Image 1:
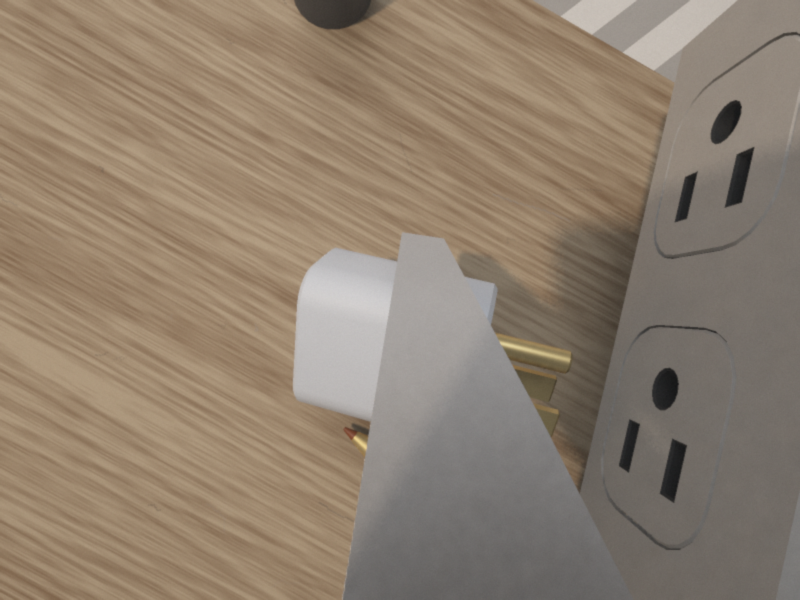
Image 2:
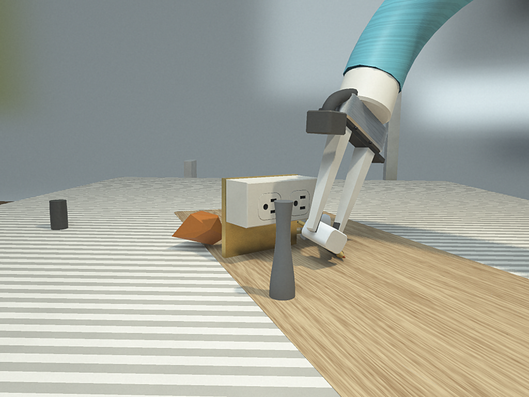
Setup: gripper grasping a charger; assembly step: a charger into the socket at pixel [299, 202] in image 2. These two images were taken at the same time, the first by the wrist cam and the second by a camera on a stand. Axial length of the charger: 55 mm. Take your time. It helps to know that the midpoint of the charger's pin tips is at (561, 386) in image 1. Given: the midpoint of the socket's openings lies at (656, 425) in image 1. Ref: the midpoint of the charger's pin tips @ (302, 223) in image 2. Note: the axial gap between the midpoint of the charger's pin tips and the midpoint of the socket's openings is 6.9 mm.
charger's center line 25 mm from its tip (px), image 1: (443, 356)
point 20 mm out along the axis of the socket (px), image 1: (535, 396)
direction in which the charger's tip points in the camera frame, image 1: [0.96, 0.23, -0.16]
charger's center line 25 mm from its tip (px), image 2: (317, 231)
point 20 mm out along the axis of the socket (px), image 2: (311, 205)
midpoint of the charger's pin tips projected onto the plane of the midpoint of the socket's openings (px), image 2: (298, 222)
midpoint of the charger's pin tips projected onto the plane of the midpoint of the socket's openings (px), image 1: (593, 394)
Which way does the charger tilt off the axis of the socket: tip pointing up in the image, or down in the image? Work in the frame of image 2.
up
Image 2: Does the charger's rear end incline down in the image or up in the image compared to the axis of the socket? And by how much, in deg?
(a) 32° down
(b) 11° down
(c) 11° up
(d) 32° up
b
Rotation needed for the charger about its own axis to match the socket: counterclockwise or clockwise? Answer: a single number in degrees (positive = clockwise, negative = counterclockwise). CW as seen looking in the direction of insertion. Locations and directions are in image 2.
-28
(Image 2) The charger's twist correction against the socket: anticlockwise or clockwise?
The twist correction is anticlockwise.
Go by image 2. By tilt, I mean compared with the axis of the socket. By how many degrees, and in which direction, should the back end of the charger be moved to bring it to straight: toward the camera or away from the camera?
3°, toward the camera
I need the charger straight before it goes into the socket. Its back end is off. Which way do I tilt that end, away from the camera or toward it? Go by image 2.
Toward the camera.
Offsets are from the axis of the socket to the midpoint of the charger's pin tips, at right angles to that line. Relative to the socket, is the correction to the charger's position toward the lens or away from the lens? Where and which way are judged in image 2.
Toward the lens
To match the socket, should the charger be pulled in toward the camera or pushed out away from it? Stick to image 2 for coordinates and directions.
Pulled in
